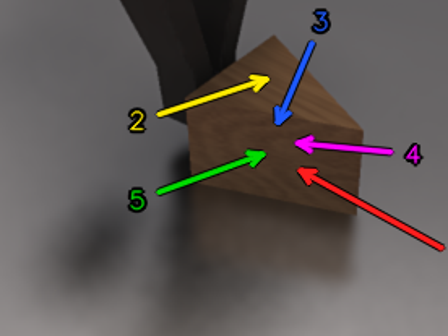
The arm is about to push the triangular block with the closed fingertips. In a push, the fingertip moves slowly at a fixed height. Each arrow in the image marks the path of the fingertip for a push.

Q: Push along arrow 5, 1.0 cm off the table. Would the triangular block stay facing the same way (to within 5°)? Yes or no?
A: No
